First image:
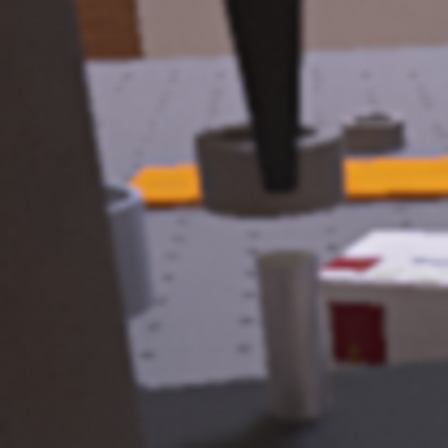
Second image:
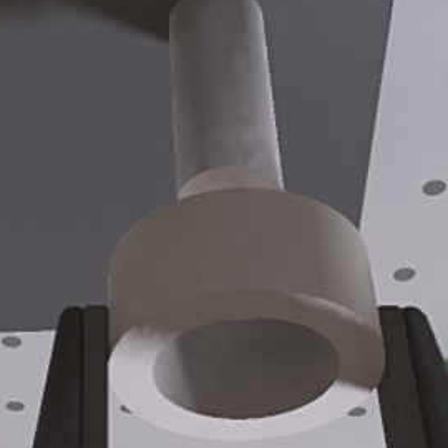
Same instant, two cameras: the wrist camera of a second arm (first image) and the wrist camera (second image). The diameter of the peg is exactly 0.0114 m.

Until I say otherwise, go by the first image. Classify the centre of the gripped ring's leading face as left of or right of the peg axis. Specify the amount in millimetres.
Left, 1.1 mm
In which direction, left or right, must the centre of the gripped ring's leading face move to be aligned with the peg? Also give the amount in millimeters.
Right, 1.1 mm
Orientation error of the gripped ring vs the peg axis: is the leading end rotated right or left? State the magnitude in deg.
0.0 degrees
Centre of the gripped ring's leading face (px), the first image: (274, 202)
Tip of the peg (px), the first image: (286, 257)
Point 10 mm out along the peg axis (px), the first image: (281, 201)
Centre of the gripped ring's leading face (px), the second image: (237, 270)
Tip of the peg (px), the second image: (230, 201)
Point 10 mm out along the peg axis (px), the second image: (236, 277)
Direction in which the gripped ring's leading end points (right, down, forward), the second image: [0.00, -0.74, 0.67]
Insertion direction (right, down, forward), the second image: [0.00, -0.74, 0.67]
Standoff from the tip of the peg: 9.9 mm
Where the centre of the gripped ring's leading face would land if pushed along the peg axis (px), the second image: (231, 194)
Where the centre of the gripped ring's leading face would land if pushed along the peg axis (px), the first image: (280, 257)
